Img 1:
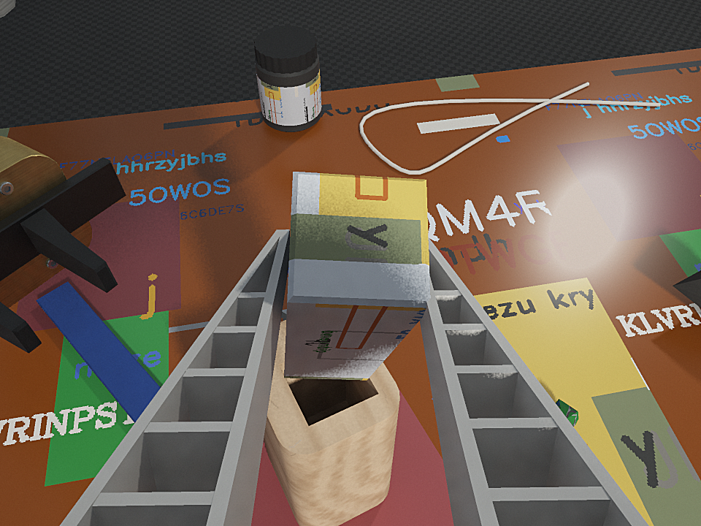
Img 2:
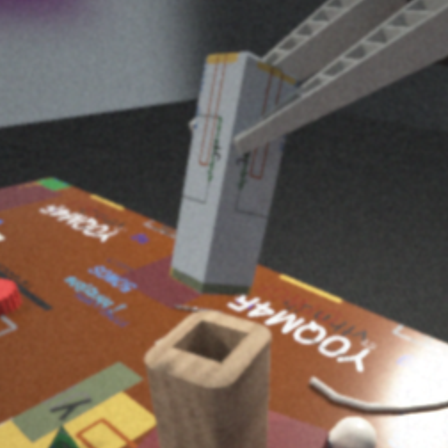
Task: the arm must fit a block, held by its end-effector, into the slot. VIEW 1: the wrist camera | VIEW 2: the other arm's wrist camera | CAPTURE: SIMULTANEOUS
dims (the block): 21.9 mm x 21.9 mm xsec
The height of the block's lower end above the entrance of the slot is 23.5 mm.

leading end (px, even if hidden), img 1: [326, 338]
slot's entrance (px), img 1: [327, 378]
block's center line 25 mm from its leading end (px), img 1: [334, 315]
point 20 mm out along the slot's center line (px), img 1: [325, 342]
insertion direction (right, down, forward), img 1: [0.00, 0.64, 0.77]
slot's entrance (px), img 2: [211, 339]
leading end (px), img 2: [209, 287]
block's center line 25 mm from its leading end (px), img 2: [222, 219]
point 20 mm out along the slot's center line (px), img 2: [208, 296]
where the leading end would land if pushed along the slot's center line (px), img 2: [212, 338]
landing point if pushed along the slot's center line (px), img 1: [329, 382]
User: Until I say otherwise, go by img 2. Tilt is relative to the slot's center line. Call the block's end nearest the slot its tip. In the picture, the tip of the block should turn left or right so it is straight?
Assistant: right
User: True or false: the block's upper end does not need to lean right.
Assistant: true
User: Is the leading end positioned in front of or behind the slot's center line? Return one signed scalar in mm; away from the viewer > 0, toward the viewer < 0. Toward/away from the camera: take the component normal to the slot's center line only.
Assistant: 0.9
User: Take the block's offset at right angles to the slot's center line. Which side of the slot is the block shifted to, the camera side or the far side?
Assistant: The far side, 0.9 mm.
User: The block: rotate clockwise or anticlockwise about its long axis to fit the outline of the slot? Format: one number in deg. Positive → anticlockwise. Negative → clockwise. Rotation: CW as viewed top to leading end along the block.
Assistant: 26
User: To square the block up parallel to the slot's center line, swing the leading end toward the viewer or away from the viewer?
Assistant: away
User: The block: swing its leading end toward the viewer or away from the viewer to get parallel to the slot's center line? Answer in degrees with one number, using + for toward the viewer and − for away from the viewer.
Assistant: -17
